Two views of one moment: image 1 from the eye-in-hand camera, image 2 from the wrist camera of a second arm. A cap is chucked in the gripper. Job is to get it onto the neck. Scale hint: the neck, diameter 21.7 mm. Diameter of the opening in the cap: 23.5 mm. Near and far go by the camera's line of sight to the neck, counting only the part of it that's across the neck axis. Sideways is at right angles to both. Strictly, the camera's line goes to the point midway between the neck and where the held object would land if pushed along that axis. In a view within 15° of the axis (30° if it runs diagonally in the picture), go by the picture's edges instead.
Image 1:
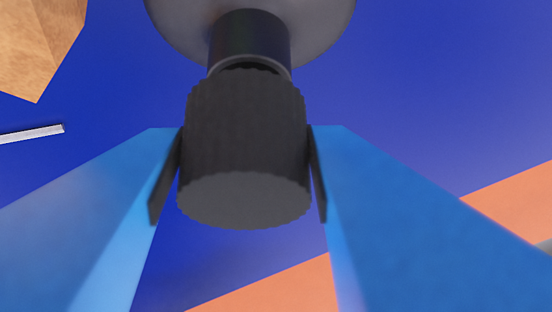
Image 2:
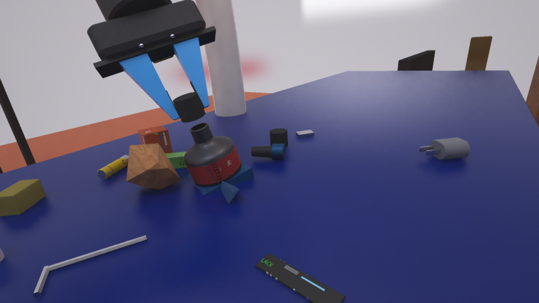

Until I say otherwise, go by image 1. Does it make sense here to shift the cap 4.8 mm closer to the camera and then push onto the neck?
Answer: Not yet. That move goes the wrong way. Move the cap 4.8 mm farther from the camera. Then guide it straight on.
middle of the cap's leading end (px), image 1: (246, 108)
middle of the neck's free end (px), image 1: (249, 85)
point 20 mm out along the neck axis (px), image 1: (248, 153)
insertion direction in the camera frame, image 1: [-0.02, -0.85, 0.52]
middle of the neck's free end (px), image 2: (198, 126)
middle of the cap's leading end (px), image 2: (193, 117)
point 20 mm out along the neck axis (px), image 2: (191, 110)
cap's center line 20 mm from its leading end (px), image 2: (186, 100)
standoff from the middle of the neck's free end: 10.8 mm
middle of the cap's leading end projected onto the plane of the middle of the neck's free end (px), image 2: (197, 125)
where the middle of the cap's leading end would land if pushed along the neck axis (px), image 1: (246, 72)
